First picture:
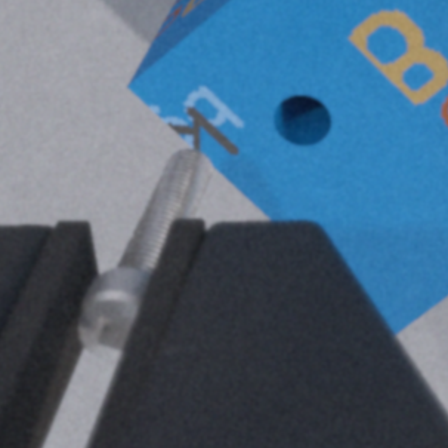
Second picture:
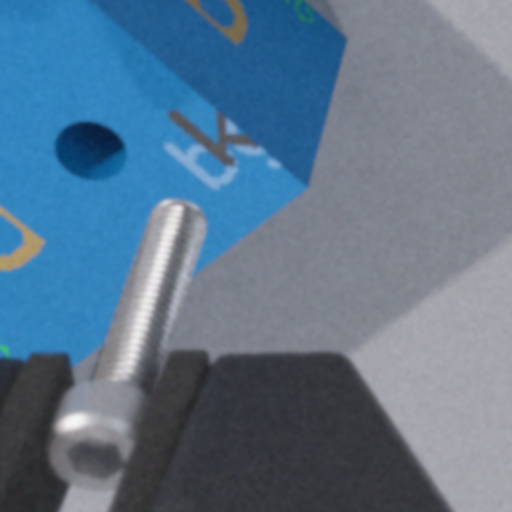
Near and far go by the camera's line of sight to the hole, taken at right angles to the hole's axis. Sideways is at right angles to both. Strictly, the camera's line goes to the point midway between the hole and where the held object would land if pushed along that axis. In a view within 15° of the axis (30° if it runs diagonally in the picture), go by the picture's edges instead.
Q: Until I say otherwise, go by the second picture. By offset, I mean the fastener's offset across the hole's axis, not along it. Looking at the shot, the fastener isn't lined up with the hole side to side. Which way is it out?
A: Right
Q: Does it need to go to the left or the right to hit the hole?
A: left
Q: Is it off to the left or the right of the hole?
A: right
